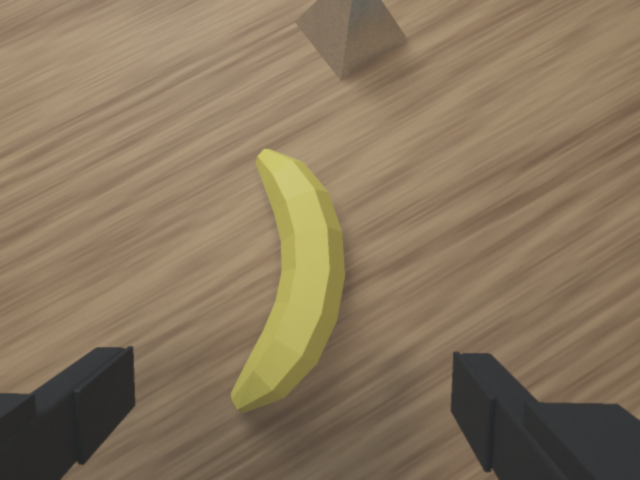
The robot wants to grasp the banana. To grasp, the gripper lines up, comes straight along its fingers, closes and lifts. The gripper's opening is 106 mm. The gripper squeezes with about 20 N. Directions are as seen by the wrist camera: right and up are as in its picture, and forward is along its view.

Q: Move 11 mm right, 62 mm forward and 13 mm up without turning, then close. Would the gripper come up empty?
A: No.

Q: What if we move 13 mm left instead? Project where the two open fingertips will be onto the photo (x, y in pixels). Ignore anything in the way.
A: (96, 375) and (412, 381)

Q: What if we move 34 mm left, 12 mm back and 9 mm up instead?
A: (9, 358) and (352, 364)

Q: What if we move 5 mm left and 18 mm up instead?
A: (121, 321) and (437, 326)

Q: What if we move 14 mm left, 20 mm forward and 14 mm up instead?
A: (119, 323) and (399, 327)

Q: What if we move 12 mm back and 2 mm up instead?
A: (120, 381) and (462, 387)

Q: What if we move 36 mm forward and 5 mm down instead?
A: (169, 363) and (426, 367)

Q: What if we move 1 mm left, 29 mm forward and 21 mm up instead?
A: (162, 300) and (428, 304)
